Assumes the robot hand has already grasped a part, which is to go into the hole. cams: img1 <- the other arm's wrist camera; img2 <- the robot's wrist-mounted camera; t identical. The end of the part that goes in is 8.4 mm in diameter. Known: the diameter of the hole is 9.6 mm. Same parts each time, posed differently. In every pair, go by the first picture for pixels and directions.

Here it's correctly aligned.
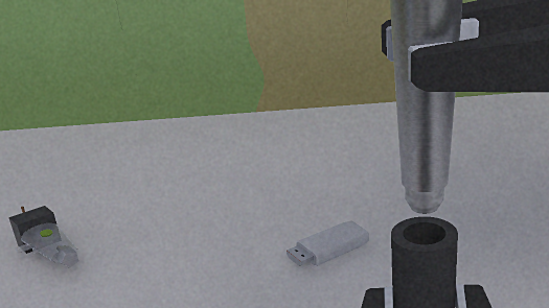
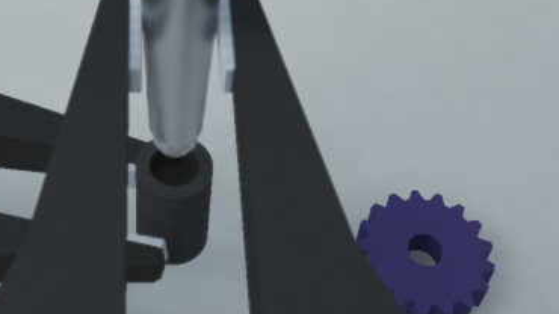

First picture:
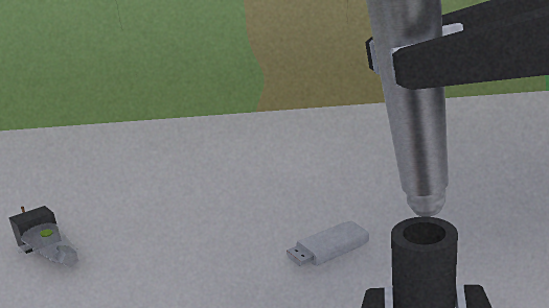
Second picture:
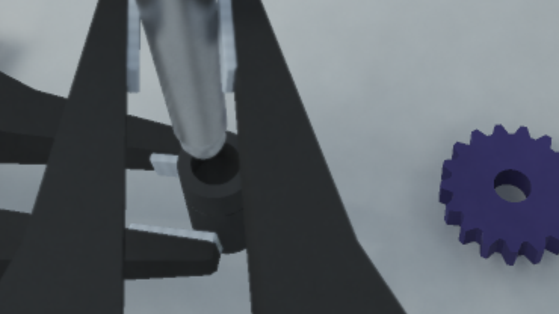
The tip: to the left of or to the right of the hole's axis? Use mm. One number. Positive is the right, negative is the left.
0.7

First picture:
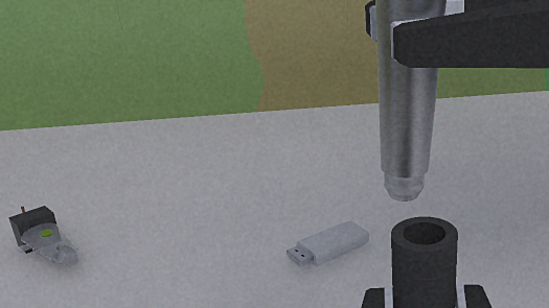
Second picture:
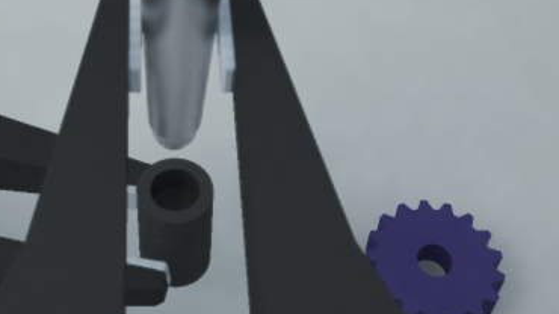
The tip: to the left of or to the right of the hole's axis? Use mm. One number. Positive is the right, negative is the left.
-4.4

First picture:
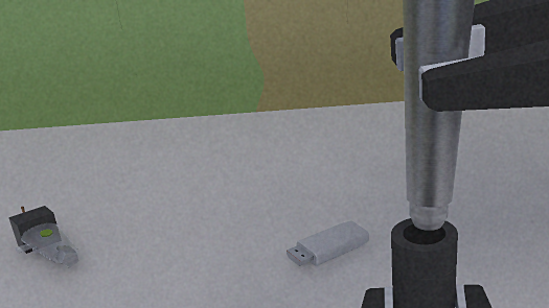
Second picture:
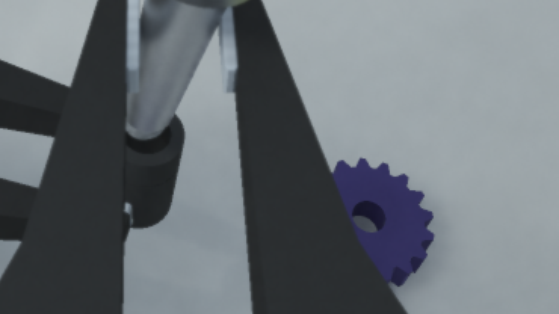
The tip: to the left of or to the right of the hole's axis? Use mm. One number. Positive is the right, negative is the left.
0.8
